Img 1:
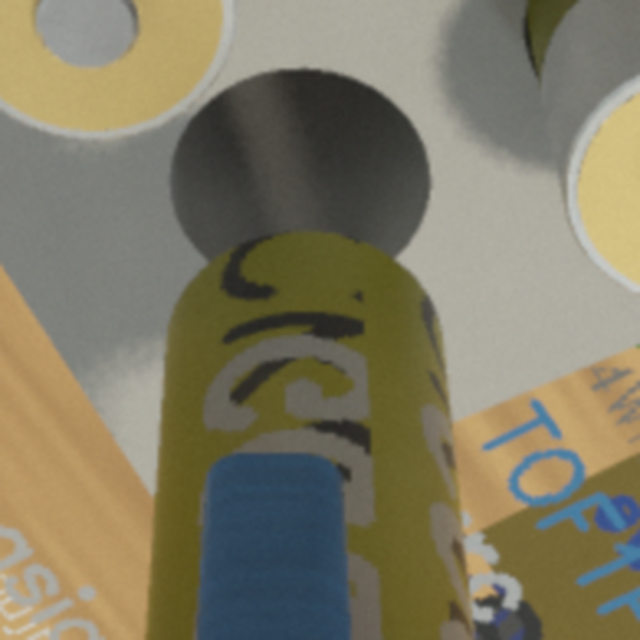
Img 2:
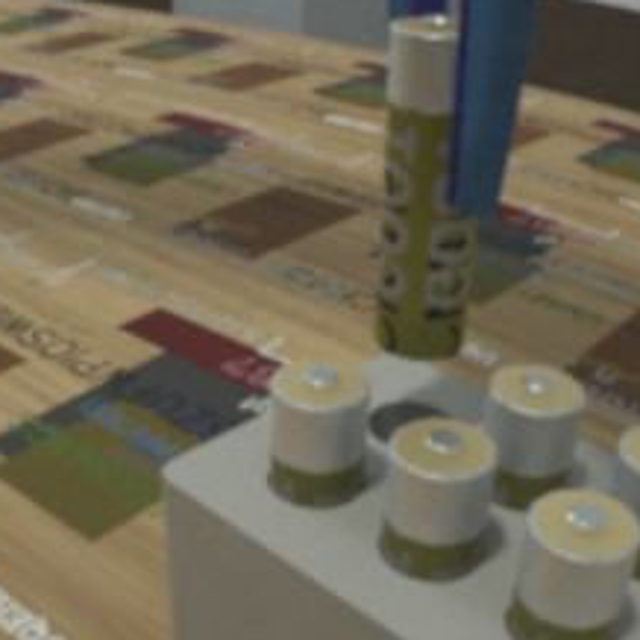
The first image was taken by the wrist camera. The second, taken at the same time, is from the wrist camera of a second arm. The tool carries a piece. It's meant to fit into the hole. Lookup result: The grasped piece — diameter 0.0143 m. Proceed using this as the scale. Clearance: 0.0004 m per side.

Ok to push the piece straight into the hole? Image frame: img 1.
Yes. It's lined up and straight, so guide it straight in.
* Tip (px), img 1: (304, 345)
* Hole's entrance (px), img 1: (300, 183)
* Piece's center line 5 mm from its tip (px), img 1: (305, 405)
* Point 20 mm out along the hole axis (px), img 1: (303, 395)
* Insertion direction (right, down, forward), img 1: [0.01, -0.37, 0.93]
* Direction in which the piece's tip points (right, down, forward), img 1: [0.01, -0.37, 0.93]
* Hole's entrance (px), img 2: (411, 425)
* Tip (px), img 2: (418, 341)
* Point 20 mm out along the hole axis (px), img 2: (421, 317)
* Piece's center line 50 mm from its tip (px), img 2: (442, 25)
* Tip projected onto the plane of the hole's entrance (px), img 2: (410, 425)
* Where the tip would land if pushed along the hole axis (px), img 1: (301, 183)
